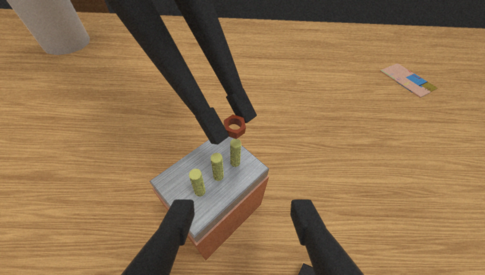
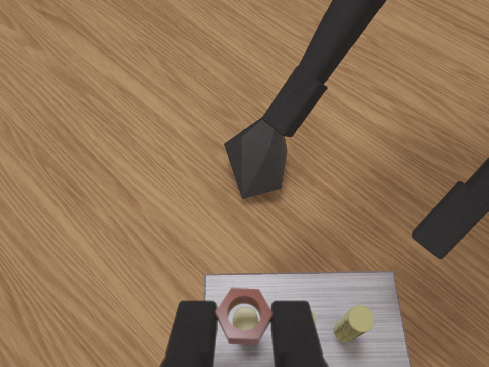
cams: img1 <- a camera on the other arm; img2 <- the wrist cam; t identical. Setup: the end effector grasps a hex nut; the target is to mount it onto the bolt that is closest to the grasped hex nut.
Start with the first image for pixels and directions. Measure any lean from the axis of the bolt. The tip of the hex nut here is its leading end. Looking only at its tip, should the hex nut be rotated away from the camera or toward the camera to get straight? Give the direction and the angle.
Toward the camera, 6°

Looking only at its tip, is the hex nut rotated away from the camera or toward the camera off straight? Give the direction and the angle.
Away from the camera, 6°

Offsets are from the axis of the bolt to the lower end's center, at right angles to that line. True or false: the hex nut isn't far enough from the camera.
False

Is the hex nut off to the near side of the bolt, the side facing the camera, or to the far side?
far

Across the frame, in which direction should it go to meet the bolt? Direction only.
right
